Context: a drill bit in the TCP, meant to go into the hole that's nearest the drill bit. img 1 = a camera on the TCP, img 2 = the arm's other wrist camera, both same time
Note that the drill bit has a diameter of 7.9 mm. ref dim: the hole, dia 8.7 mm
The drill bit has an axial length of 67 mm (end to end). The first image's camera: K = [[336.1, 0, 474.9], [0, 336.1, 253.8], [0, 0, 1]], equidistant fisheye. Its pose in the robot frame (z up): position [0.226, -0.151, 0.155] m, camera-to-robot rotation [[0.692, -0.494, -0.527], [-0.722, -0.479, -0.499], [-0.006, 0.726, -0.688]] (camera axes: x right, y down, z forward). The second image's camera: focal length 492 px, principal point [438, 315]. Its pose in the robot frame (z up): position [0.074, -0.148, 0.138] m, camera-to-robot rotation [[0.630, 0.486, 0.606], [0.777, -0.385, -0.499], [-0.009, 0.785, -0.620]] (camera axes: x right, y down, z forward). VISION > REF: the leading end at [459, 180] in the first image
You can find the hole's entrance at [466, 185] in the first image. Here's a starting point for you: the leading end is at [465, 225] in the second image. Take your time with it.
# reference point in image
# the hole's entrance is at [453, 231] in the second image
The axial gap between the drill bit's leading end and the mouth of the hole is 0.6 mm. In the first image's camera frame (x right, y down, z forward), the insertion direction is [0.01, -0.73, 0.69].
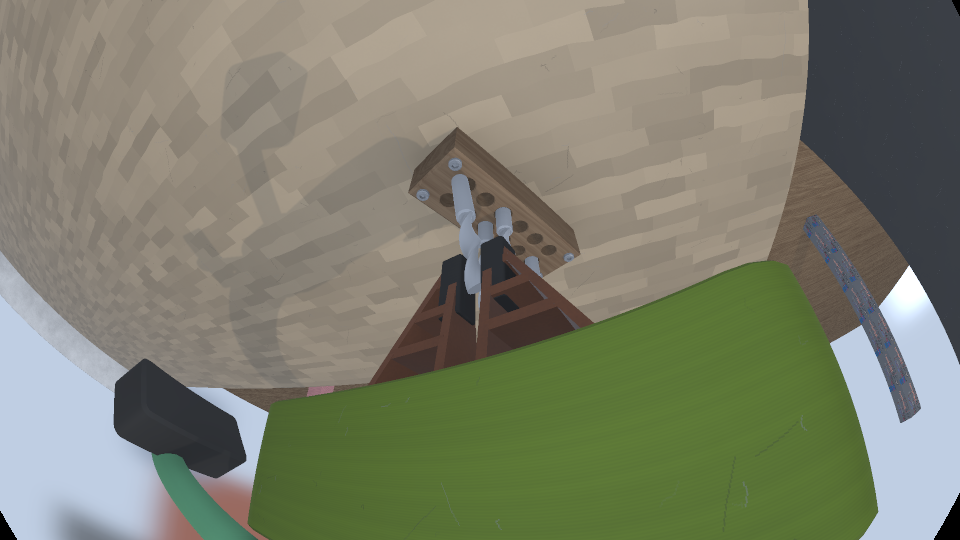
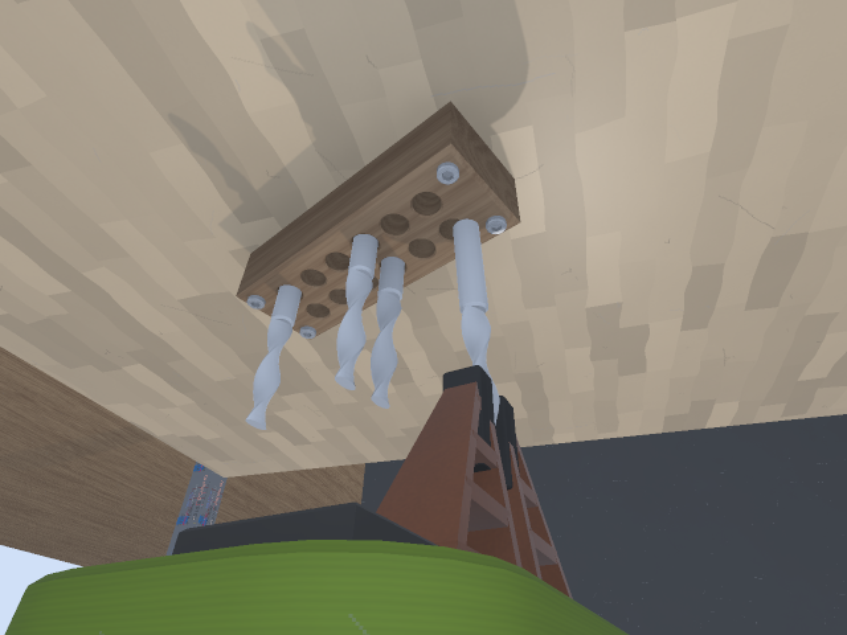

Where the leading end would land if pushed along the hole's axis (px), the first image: [459, 179]

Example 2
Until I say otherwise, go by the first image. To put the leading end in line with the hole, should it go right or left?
Right
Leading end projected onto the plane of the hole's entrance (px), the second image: [465, 224]
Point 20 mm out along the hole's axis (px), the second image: [454, 278]

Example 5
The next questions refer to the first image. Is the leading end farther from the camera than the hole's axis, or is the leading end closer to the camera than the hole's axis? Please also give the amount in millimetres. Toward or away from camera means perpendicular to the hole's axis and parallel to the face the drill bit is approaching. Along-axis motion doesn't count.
Closer, 3.1 mm

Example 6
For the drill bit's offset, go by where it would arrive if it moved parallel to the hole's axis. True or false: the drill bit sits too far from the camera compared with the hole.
False

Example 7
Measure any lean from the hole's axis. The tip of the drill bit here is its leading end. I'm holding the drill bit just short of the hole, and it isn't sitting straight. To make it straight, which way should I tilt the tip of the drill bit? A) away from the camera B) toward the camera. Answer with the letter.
B

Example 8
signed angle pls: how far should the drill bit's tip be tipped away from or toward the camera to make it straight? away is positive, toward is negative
-5°
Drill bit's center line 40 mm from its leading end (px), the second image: [477, 343]
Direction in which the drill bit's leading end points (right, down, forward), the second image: [-0.05, -0.86, 0.51]
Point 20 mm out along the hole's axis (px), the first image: [465, 212]

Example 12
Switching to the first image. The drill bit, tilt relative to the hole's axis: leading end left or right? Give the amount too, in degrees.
Left, 7 degrees

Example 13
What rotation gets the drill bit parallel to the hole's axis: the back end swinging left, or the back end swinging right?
Left
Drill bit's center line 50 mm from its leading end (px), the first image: [471, 251]

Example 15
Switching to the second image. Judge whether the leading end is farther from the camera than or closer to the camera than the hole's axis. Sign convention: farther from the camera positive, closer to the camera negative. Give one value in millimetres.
-2.4
